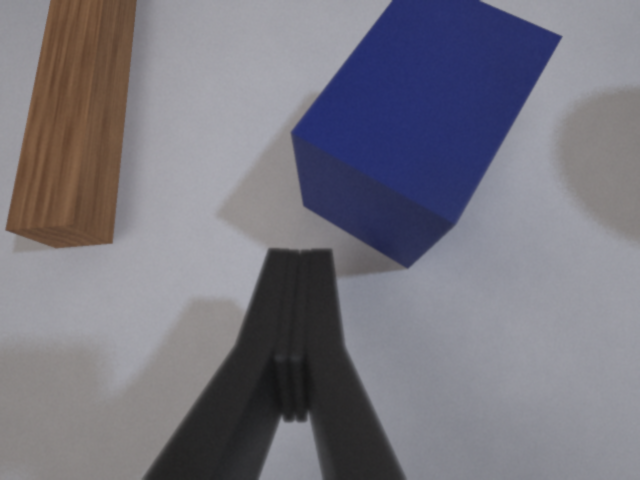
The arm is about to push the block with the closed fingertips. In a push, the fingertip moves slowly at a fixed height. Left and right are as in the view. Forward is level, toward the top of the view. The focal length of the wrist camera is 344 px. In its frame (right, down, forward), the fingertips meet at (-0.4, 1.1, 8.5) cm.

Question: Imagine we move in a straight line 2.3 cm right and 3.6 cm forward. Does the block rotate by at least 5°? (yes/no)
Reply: no
